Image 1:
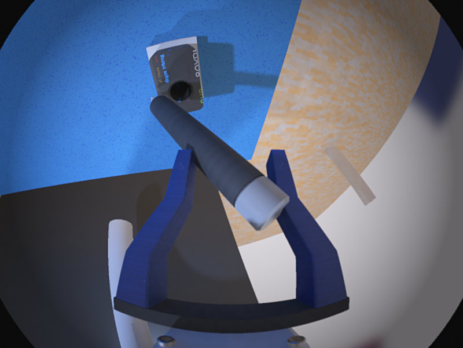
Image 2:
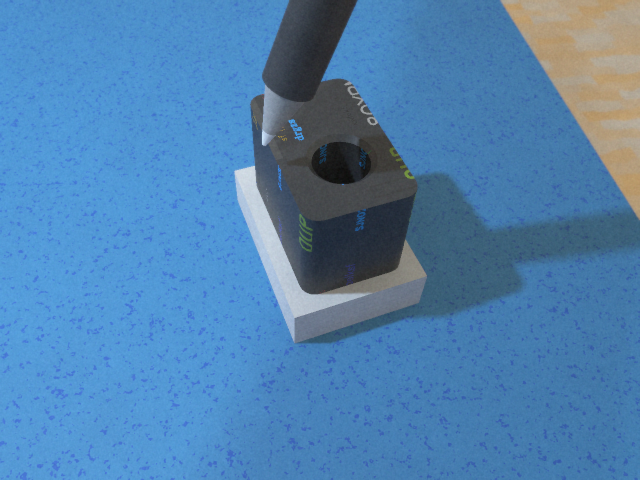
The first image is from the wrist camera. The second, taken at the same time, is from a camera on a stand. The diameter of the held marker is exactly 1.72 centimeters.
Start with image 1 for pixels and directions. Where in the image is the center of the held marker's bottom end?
(152, 98)

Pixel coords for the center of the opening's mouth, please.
(180, 92)

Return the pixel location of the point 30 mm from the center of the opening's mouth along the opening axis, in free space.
(182, 104)

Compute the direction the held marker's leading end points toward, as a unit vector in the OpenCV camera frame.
[-0.63, -0.61, 0.48]

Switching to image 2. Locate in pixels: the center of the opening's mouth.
(341, 158)

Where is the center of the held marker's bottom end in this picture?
(264, 144)

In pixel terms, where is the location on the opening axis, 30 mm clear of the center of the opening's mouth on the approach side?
(347, 88)

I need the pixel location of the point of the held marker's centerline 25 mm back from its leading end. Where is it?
(290, 81)

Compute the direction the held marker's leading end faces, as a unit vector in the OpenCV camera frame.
[-0.38, 0.66, 0.65]

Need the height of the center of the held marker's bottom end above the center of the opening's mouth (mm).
9.6

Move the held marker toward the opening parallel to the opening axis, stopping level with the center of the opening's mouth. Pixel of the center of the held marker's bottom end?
(265, 164)

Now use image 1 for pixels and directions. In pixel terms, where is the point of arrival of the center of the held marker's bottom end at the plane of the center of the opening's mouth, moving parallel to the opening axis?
(153, 94)

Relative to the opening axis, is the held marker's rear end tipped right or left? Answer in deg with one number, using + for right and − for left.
21

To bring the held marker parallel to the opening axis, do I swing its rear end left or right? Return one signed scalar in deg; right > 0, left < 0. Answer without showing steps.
-21

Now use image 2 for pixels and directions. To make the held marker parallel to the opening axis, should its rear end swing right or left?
Left

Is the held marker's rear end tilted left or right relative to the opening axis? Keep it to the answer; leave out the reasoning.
Right

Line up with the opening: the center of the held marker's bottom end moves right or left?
Right
